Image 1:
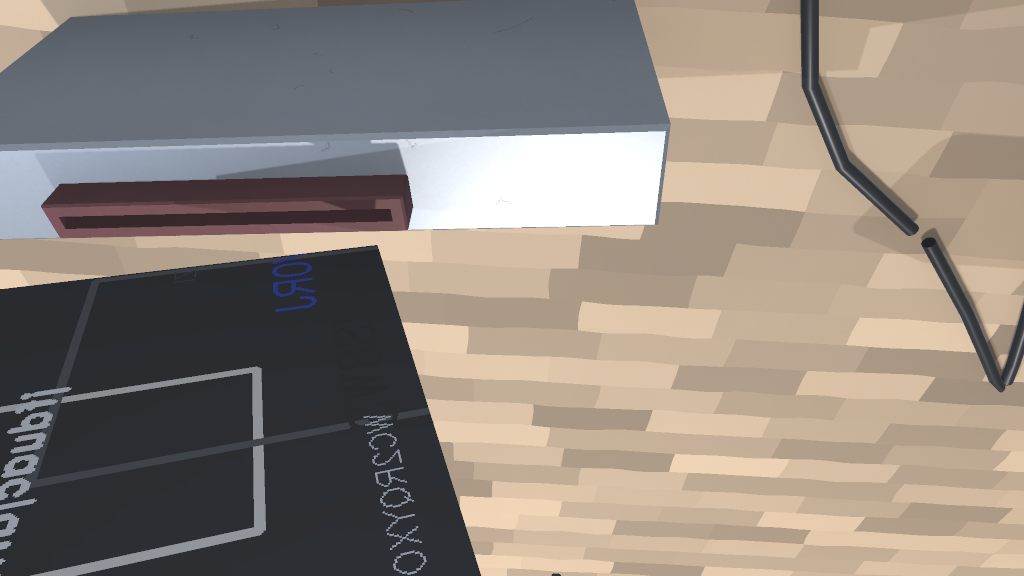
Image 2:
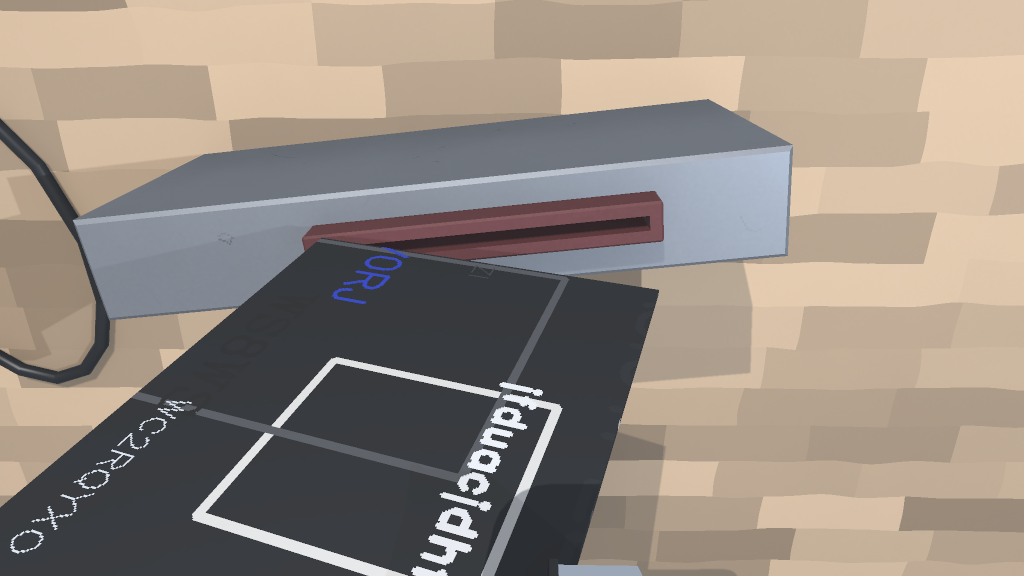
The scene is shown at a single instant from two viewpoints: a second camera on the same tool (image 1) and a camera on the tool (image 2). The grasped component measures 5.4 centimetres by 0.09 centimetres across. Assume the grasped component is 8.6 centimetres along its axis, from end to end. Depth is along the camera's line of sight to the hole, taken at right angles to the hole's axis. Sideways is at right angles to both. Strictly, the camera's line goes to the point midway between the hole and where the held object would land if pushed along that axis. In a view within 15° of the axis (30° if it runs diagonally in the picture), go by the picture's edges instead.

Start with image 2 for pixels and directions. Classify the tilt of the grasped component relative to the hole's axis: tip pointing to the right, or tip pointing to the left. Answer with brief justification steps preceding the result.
Tip at (477, 263)
50 mm back along its center line: (281, 525)
If it were straight, that would be at (445, 477)
The difference has a component of 163.5 px to the left
At about 11.4 px/mm, that's 163.5 / 11.4 = 14.3 mm
Its tail end leans asin(14.3 / 50) = 17° that way, so its tip points to the right
Answer: Right
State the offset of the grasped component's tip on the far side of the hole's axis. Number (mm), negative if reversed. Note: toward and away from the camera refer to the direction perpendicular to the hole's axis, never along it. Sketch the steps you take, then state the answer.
Image 2: tip at (477, 263), hole at (481, 239)
Image 1: tip at (199, 267), hole at (224, 219)
Let g be the gap along the axis, d the offset away from image 2's camera, and s the offset to the right in image 2
s ≈ -0.1 mm
In image 2 it looks 3.6 mm out along the axis: 0.33 g + 0.94 d = 3.6
In image 1 it looks 8.3 mm out along the axis: 0.69 g - 0.67 d + 0.29 s = 8.3
Solving: g = 11.8 mm, d = -0.3 mm
Answer: -0.3
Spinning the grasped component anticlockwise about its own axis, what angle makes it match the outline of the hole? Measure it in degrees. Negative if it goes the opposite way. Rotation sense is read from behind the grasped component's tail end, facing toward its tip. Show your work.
Across its tip, its midline runs from (330, 240) to (648, 290)
Matched to the hole, that would run from (333, 255) to (649, 272)
So it's rolled about 6° clockwise
Answer: 6
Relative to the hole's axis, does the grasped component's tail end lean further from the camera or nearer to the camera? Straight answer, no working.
Further
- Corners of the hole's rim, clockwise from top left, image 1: (58, 216), (390, 208), (392, 221), (65, 229)
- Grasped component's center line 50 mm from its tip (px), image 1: (171, 536)
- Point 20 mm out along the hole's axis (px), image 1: (178, 303)
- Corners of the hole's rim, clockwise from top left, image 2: (316, 249), (649, 215), (650, 230), (319, 263)
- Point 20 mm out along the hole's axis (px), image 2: (474, 286)
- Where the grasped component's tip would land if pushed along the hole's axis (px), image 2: (481, 238)
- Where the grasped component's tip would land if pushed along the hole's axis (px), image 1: (225, 220)
